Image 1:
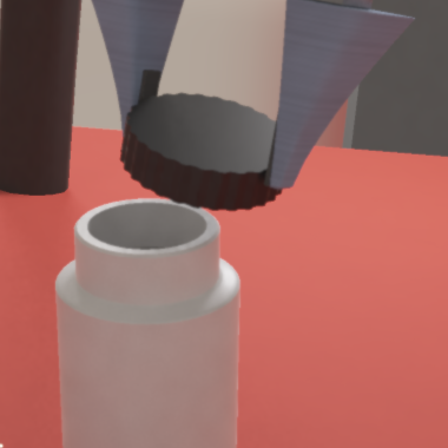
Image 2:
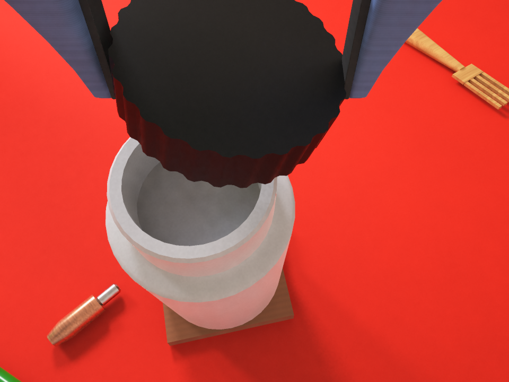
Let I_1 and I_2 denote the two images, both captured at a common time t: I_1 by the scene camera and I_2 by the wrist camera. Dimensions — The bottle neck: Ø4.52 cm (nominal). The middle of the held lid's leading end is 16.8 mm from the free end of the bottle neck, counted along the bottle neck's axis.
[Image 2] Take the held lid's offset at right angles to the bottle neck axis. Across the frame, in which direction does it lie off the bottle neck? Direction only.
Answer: right
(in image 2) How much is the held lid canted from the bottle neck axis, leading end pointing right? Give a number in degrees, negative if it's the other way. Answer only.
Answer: -13
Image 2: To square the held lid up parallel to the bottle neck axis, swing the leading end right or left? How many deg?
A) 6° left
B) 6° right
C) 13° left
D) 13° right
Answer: D
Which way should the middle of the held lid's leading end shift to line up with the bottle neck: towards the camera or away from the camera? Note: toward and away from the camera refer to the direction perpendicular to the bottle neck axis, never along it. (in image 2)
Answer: towards
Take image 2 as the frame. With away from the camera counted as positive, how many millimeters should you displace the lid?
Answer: -12.4 mm
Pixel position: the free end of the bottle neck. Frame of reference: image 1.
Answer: [146, 225]
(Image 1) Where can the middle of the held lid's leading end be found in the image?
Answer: [202, 168]
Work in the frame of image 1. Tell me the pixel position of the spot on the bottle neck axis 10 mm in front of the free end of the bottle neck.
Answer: [146, 194]
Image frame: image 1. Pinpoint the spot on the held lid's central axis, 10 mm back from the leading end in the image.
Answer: [208, 139]
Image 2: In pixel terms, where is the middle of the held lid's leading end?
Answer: [225, 92]
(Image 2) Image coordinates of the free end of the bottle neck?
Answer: [192, 178]
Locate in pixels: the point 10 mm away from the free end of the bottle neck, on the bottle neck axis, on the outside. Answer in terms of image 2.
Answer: [186, 160]
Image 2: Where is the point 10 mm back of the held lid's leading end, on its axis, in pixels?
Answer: [232, 63]
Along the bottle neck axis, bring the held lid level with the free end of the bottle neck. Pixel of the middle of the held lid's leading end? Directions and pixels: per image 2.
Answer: [229, 130]
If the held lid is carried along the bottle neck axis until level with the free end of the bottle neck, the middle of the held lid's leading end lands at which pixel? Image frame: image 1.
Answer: [201, 218]
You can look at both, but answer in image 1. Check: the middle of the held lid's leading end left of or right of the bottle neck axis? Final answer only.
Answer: right
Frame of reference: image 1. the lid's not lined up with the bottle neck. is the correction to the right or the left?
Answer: to the left
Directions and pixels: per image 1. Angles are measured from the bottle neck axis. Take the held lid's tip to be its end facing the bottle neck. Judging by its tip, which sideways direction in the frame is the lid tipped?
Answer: Left
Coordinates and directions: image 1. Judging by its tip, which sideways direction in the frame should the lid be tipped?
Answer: Right
